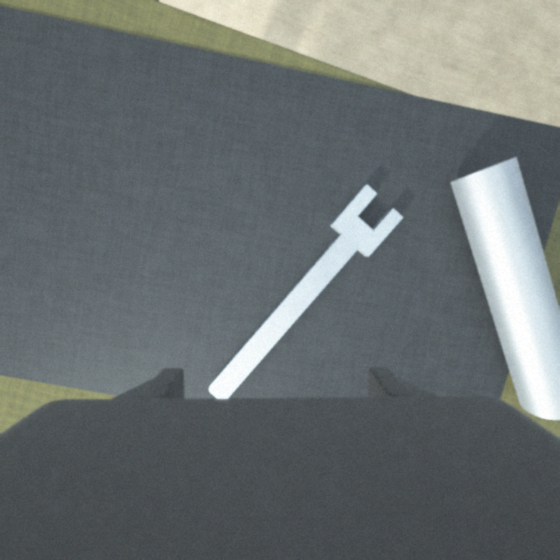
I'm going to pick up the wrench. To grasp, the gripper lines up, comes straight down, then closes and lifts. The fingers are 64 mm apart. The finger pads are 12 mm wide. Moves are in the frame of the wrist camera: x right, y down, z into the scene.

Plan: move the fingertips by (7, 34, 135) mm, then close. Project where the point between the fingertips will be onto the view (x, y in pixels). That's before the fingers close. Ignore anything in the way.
(287, 370)

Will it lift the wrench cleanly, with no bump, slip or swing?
No
